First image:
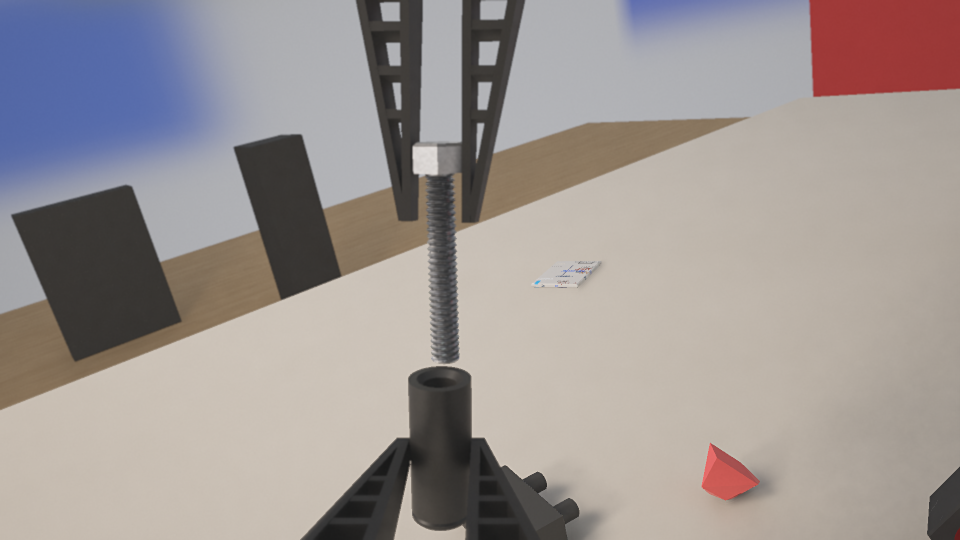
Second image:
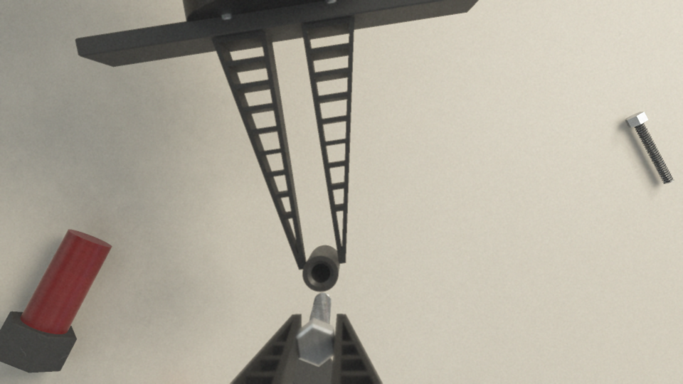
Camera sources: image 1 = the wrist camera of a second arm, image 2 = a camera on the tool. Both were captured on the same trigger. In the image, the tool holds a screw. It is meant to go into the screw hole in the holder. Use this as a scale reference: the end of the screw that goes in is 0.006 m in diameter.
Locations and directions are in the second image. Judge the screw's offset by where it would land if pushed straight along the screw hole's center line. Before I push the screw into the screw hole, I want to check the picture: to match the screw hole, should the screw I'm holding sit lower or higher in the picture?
higher

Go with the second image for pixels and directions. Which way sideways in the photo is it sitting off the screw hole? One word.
right

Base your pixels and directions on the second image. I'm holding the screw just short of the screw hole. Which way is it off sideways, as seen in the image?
Right.

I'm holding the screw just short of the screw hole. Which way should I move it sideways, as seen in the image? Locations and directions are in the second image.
Left.
